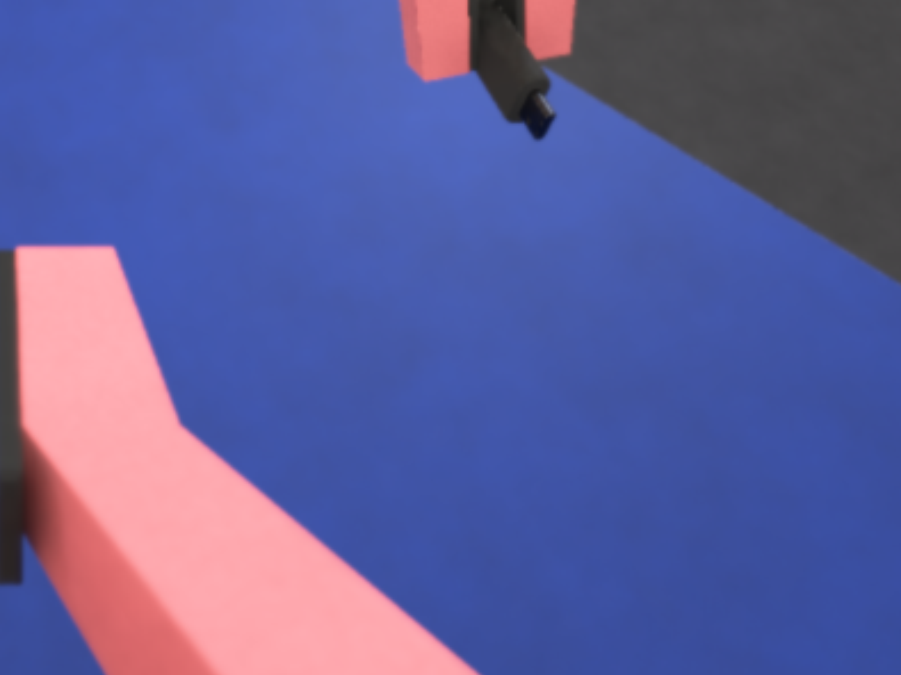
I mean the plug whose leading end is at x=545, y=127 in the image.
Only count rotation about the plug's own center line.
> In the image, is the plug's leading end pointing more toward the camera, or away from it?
Toward

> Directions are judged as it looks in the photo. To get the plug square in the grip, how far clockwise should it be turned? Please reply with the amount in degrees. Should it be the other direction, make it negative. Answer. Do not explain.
-10

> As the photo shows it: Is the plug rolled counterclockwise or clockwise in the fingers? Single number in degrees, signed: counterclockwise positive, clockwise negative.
-10
